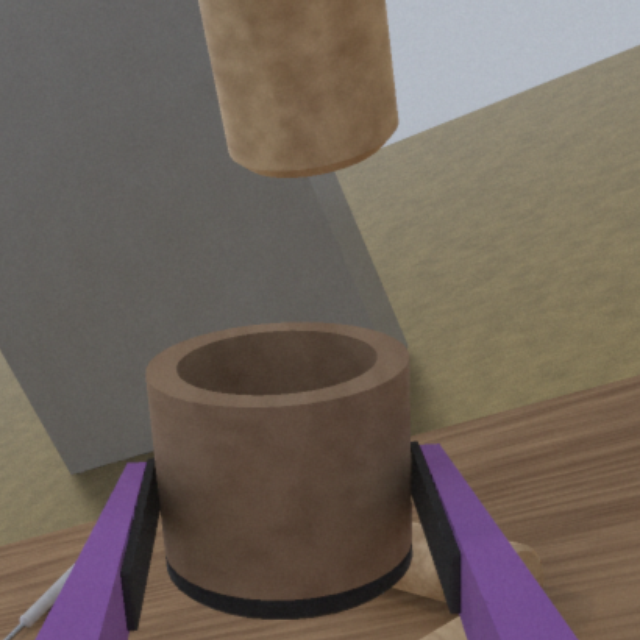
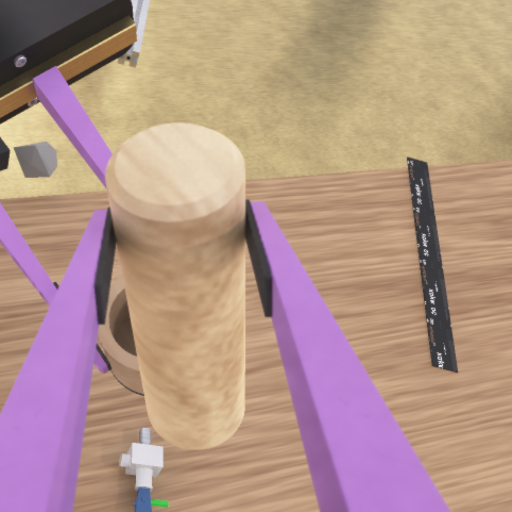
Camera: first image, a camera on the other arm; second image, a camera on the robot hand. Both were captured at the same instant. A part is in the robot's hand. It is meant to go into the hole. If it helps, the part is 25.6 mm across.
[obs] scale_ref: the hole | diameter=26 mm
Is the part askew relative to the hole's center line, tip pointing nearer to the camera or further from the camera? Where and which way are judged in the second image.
Nearer

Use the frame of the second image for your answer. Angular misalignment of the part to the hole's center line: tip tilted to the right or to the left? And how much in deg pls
1 deg right

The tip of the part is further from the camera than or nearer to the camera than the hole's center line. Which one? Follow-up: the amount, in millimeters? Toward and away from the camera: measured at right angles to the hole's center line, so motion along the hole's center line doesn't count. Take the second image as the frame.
35 mm nearer

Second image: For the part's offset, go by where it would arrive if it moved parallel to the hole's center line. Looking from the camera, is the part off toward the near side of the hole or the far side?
Near side
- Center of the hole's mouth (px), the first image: (276, 360)
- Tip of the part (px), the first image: (314, 147)
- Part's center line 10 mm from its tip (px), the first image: (304, 81)
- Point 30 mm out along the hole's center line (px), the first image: (260, 121)
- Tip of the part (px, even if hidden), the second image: (195, 407)
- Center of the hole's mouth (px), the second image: (150, 317)
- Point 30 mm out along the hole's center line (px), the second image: (144, 278)
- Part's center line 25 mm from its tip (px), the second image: (191, 355)
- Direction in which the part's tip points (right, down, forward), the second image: [0.10, 0.69, 0.72]
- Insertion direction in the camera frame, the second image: [0.07, 0.49, 0.87]
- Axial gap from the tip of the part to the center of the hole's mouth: 22 mm
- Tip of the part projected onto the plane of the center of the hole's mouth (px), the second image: (196, 427)
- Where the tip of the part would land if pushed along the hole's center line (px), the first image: (321, 286)
